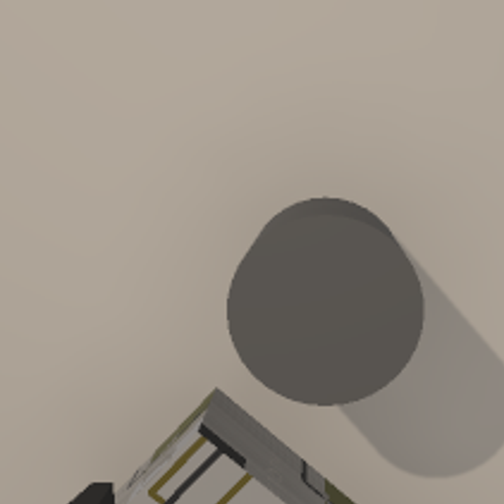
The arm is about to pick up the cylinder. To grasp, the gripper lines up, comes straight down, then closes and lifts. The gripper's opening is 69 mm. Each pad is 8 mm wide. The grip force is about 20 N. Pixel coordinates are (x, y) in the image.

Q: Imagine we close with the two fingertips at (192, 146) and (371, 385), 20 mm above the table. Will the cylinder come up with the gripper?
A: Yes
